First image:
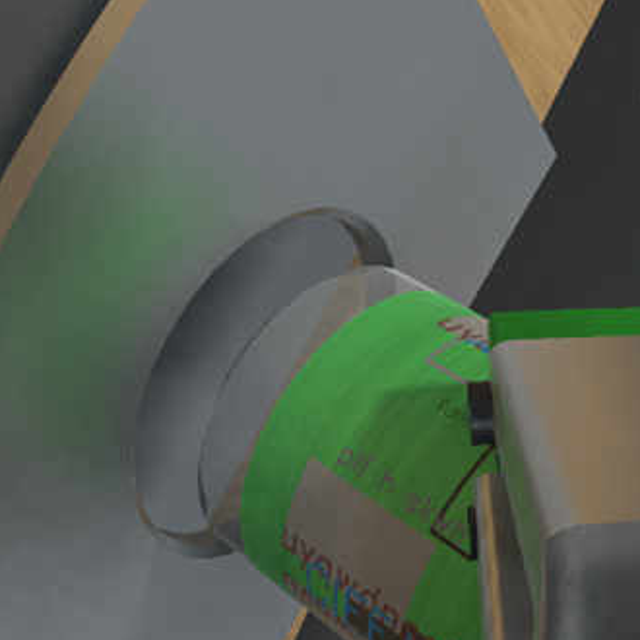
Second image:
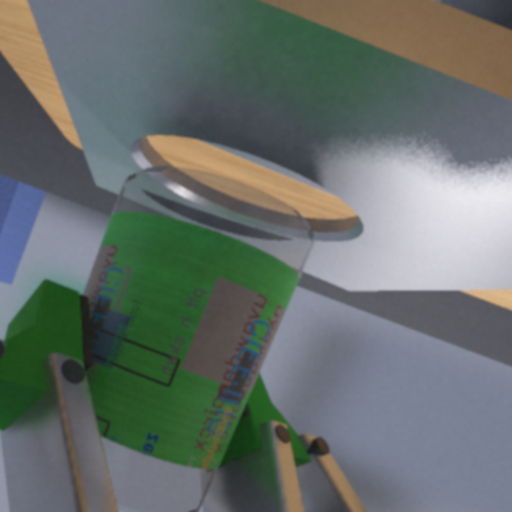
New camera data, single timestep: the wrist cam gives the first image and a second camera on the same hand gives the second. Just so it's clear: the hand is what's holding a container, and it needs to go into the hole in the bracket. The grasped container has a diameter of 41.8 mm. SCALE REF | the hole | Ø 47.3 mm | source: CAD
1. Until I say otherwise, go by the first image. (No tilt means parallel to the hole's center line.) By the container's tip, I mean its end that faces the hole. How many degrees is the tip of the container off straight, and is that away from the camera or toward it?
2.6°, away from the camera
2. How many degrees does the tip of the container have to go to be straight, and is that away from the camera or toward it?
2.6°, toward the camera
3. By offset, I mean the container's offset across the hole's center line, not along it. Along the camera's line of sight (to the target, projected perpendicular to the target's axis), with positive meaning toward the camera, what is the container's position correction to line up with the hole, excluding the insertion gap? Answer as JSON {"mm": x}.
{"mm": 3}
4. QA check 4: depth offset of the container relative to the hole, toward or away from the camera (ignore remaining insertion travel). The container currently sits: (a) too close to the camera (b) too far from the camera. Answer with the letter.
b
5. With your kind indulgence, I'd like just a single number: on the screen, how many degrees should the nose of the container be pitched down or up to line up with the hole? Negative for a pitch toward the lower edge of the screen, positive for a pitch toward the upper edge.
-3.8°
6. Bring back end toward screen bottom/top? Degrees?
Toward screen top, 3.8°
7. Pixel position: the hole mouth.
(278, 390)
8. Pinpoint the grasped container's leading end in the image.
(311, 406)
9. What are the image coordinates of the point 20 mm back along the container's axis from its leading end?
(426, 483)
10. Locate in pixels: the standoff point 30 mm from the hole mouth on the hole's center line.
(467, 498)
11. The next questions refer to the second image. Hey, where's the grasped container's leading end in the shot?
(218, 207)
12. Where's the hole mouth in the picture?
(239, 194)
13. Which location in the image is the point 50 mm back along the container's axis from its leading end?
(133, 420)
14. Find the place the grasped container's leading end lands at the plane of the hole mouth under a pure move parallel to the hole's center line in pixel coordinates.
(226, 189)
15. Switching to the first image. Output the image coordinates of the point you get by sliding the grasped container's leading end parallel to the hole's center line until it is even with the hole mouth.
(290, 394)
